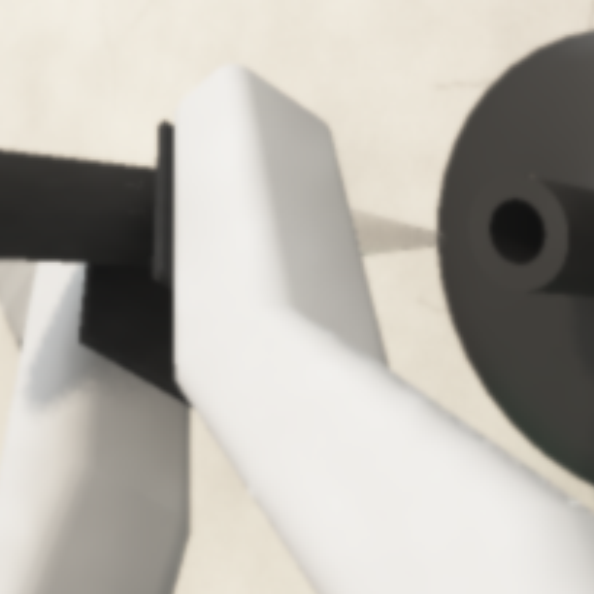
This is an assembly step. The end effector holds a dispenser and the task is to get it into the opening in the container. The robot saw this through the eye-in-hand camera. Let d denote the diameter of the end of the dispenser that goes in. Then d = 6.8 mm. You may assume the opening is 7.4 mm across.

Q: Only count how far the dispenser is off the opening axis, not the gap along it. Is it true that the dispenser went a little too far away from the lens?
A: Yes
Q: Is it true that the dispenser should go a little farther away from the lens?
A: No
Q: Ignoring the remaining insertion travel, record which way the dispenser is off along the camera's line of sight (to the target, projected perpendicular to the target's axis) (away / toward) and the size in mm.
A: Away, 1.5 mm
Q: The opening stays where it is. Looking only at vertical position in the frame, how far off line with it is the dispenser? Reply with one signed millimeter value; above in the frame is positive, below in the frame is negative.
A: -2.0 mm
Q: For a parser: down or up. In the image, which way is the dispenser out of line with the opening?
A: down
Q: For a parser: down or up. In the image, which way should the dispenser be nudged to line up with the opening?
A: up
